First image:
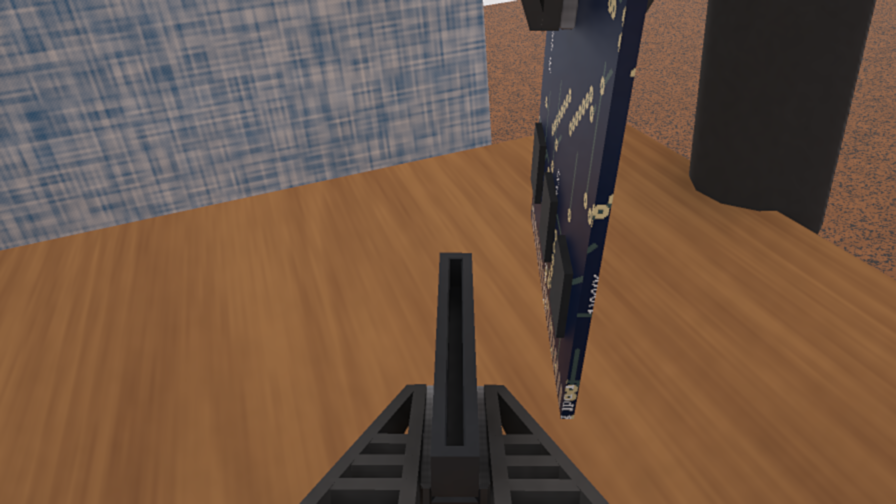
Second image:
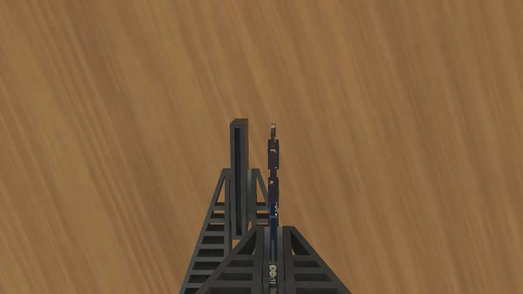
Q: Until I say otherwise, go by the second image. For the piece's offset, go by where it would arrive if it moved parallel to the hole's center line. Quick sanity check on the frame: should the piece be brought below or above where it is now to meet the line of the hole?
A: Below
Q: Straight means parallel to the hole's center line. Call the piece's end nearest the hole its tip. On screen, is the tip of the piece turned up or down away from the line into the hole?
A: up
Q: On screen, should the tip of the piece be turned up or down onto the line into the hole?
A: down
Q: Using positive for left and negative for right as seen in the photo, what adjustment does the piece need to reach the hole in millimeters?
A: +13.9 mm
